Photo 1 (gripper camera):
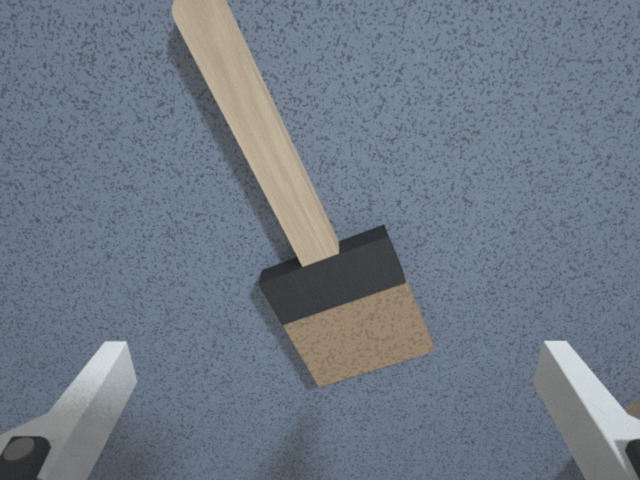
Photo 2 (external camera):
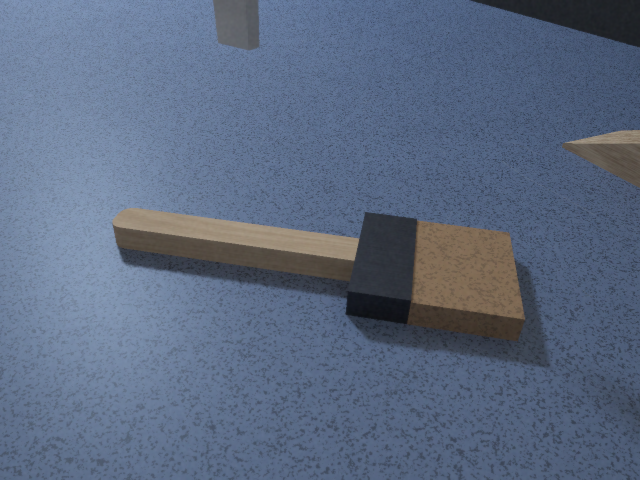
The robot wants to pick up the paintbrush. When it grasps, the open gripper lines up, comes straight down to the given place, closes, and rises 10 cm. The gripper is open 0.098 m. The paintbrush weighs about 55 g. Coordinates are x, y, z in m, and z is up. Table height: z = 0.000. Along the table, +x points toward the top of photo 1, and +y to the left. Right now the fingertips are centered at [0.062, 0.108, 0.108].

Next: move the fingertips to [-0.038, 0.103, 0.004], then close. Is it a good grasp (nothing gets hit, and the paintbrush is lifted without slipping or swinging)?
No.

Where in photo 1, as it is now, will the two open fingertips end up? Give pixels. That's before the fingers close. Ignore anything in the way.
[247, 370] and [427, 371]

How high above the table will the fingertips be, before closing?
0.004 m

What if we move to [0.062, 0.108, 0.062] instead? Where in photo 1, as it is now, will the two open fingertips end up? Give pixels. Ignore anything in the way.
[185, 266] and [481, 264]
